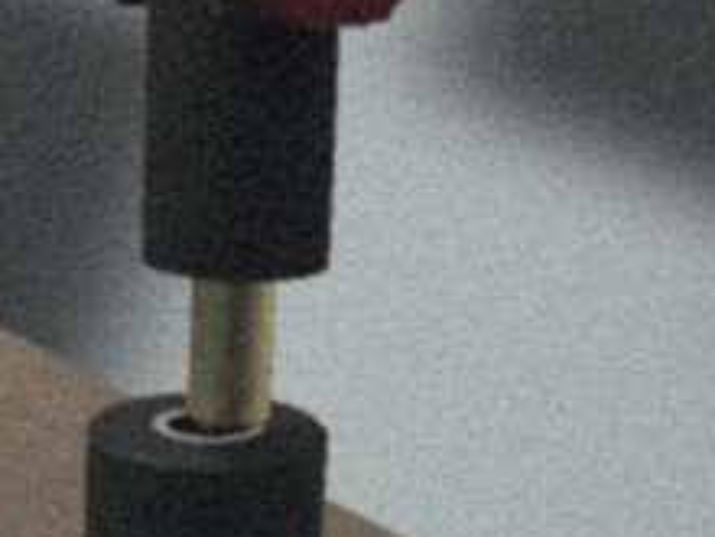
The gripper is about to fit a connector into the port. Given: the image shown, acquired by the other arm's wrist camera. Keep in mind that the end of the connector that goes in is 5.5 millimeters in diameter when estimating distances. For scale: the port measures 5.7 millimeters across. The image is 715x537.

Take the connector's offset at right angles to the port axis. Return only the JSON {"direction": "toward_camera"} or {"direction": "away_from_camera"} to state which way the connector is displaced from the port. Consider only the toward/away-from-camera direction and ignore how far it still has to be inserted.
{"direction": "toward_camera"}
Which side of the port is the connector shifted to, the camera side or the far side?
The camera side, 4.3 mm.
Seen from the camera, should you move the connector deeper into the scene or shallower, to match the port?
Deeper
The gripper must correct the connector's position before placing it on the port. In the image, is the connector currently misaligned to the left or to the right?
To the right
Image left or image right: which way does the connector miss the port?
Image right
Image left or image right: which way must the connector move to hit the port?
Image left
